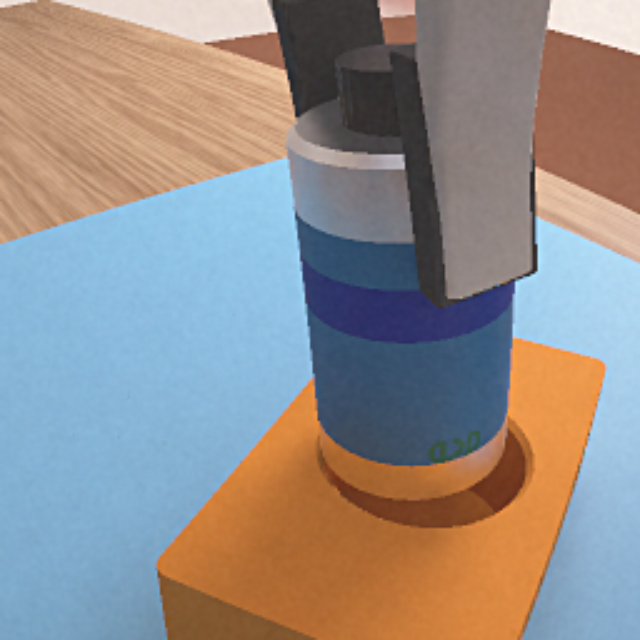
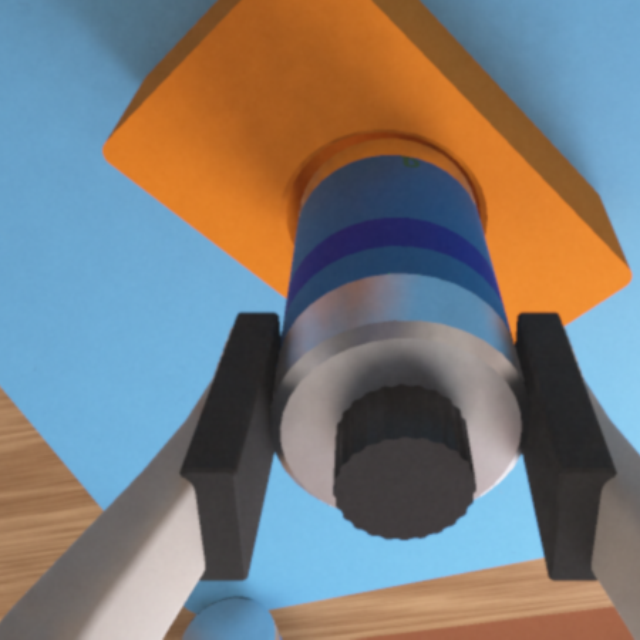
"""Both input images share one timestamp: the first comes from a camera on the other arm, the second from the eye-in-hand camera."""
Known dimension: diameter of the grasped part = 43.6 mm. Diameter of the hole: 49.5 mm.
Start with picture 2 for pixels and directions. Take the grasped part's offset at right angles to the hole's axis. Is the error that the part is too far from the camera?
No

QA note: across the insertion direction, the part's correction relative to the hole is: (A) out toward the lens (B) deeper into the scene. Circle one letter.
B

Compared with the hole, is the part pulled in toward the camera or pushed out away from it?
Pulled in

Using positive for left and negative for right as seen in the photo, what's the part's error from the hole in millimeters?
-1.1 mm

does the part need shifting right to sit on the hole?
no

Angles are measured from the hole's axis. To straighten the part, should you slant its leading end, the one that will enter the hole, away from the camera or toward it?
toward

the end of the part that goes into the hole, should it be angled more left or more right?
right

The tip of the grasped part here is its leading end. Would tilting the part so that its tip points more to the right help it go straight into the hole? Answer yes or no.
yes

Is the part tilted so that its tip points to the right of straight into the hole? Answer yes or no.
no
